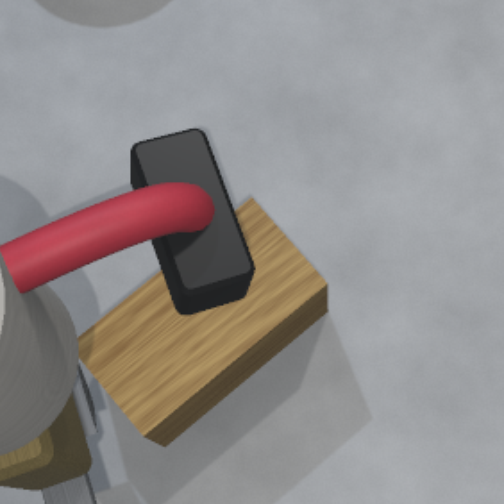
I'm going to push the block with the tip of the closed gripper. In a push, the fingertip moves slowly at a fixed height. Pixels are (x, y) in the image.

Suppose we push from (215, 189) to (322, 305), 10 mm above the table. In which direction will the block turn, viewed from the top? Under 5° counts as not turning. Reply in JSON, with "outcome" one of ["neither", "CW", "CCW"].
{"outcome": "CW"}
